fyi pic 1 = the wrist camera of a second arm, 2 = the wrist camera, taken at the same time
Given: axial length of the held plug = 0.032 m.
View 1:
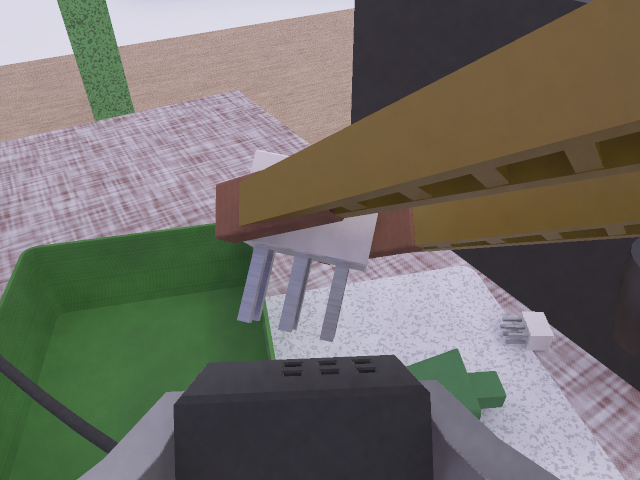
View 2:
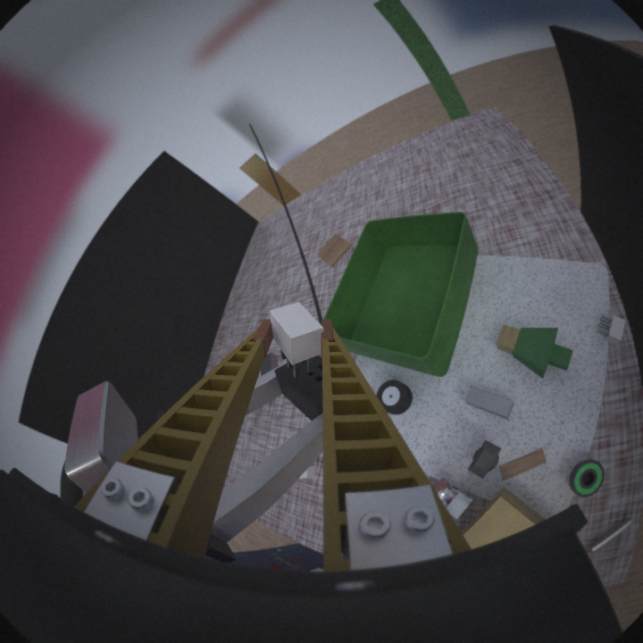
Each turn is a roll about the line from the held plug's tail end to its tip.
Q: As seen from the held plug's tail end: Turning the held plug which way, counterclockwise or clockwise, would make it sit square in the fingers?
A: Clockwise
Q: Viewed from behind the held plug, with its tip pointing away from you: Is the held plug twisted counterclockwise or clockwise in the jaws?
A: Counterclockwise
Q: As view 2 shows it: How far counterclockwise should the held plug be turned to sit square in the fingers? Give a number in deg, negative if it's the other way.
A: -31
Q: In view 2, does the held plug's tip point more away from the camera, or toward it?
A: Away
